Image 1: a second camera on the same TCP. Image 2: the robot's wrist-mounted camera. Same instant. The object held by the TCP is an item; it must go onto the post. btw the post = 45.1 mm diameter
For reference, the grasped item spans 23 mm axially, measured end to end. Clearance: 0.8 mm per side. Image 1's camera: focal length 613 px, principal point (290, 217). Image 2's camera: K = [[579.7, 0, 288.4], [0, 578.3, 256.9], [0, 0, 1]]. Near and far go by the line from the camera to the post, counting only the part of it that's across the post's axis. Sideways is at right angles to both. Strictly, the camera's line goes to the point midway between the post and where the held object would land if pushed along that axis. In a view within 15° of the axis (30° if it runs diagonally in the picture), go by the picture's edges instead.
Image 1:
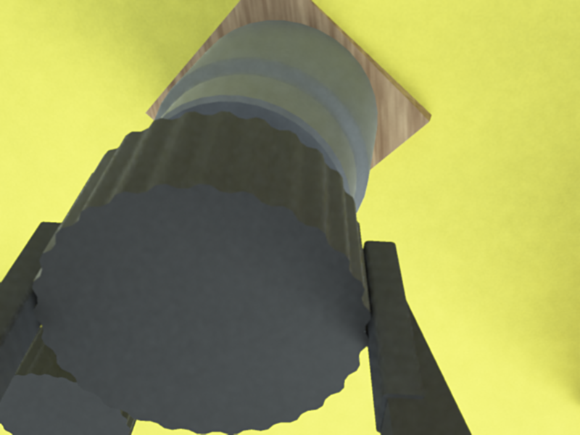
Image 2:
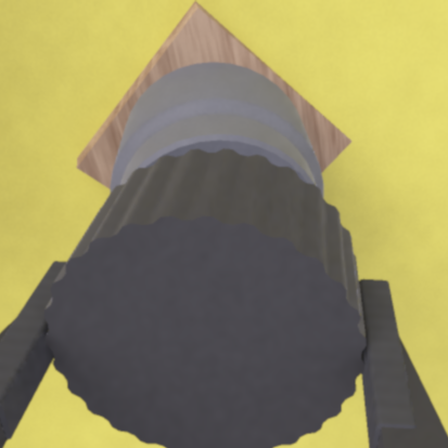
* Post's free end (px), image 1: (239, 202)
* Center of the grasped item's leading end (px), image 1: (221, 239)
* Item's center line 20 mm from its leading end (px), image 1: (205, 313)
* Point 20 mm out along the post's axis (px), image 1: (210, 260)
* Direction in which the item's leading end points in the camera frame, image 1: [0.03, -0.55, 0.83]
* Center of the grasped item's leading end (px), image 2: (223, 271)
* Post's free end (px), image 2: (221, 235)
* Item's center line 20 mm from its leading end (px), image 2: (208, 340)
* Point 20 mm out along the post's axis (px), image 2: (224, 292)
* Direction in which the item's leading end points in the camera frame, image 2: [0.03, -0.55, 0.83]
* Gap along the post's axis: 1.3 cm
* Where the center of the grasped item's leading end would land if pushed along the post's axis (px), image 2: (221, 235)
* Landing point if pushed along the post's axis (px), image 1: (239, 202)
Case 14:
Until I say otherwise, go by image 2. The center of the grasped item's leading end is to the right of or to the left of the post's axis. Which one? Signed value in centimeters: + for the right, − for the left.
0.0
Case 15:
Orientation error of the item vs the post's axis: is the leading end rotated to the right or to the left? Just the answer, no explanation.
Right
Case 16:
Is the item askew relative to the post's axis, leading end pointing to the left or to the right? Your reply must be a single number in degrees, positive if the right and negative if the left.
9.0
